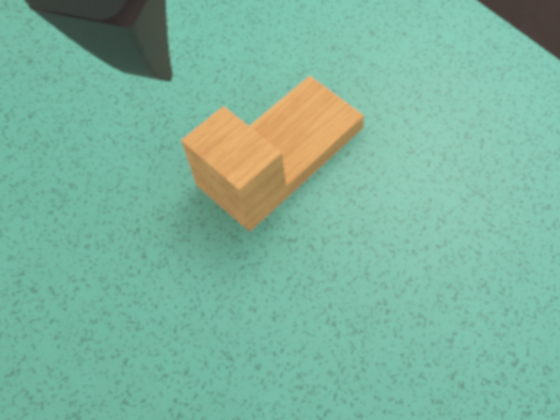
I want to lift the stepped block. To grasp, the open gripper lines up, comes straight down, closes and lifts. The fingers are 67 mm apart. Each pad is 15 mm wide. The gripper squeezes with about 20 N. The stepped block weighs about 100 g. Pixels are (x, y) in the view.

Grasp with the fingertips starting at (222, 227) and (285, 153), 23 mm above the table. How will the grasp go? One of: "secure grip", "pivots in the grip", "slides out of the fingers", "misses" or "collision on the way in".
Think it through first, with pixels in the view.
Way in: clear.
The fingers overlap it by 33 mm from their tips.
Width at the pads: 38 mm
Once gripped, the pads press on it head-on.
Weight: about 100 g
Center of mass: (261, 155), 28 mm horizontally from the middle of where it's gripped
The pads can hold that.
Answer: secure grip
